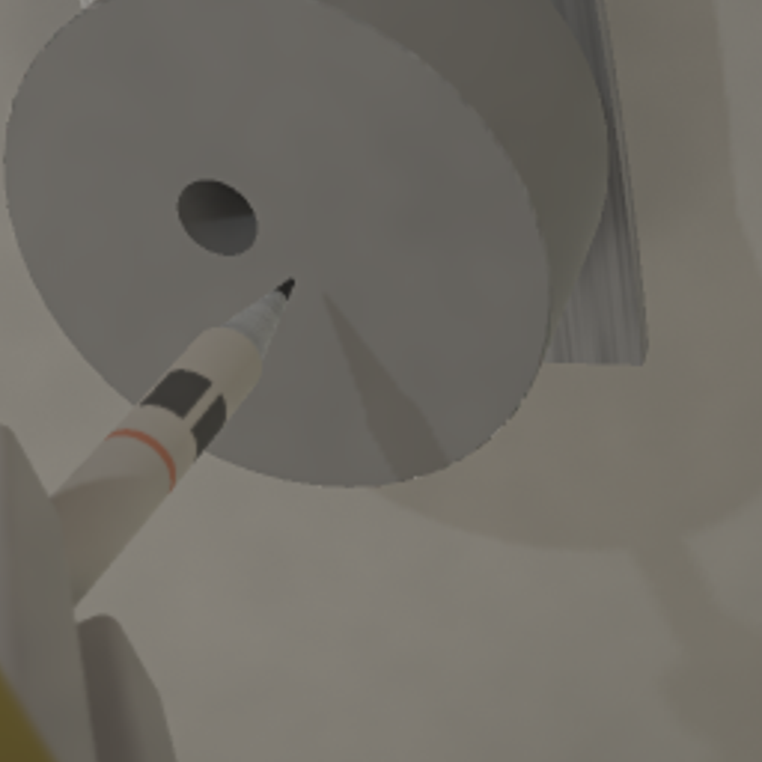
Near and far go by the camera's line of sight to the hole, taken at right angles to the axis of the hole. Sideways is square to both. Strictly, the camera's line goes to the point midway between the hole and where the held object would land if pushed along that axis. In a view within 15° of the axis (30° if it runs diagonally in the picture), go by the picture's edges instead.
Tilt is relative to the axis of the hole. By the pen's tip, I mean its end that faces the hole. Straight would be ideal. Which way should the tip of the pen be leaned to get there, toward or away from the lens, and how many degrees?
Toward the lens, 9°
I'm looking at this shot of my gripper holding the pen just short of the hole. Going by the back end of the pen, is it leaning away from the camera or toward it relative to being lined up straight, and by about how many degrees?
Toward the camera, 9°
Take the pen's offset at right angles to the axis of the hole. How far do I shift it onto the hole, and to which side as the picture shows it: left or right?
15 mm to the left
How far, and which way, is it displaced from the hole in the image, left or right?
15 mm right
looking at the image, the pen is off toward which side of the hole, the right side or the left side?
the right side
